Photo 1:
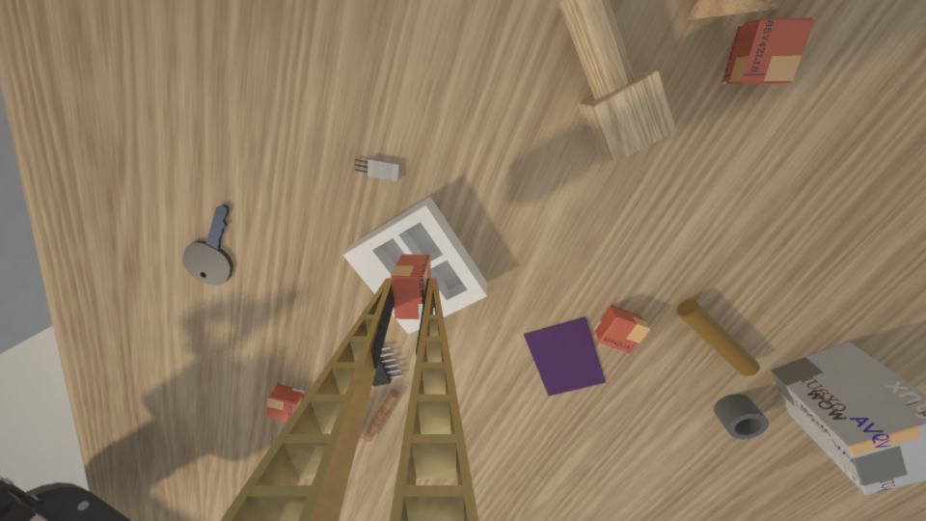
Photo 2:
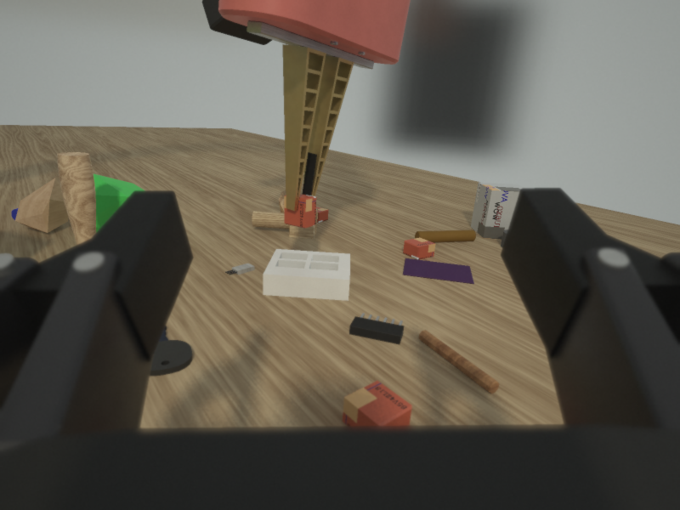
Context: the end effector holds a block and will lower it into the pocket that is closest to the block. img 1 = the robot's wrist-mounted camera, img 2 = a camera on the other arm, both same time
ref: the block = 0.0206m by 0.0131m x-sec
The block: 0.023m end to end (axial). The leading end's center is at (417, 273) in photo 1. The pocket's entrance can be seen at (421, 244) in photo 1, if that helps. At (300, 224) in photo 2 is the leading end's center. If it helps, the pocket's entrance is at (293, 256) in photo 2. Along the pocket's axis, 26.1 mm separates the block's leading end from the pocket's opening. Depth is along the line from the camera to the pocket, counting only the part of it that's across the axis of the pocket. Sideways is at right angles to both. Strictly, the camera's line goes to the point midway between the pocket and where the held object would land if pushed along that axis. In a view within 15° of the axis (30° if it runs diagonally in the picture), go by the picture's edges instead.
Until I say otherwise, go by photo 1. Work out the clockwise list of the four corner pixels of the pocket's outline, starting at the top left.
(398, 234), (420, 221), (443, 254), (421, 266)

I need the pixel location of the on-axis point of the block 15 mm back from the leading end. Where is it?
(411, 289)

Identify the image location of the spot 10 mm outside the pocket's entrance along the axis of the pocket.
(417, 252)

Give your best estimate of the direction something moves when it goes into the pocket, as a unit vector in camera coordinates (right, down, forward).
[0.06, -0.44, 0.90]

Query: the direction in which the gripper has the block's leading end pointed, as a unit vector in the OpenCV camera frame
[0.04, -0.42, 0.91]

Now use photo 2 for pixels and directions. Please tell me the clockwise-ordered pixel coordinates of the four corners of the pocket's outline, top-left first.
(281, 252), (308, 254), (306, 260), (279, 258)

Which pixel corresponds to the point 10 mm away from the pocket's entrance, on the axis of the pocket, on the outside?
(294, 244)

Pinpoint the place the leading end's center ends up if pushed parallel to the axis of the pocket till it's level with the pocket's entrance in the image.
(299, 256)

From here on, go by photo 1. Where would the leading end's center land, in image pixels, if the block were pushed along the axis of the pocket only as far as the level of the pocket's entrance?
(425, 250)

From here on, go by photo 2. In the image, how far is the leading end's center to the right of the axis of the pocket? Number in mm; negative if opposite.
4

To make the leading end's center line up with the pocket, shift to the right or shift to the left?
left

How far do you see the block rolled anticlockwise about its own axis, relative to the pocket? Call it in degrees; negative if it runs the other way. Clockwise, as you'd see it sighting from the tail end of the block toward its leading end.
-32

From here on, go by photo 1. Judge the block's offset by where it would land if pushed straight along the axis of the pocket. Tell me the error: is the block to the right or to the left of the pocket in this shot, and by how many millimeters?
To the right, 3 millimeters

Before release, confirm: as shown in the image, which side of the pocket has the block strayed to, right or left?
Right

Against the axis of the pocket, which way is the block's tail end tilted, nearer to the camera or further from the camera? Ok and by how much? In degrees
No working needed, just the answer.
2° nearer

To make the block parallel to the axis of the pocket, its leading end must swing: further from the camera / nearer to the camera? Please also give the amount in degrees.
2° nearer
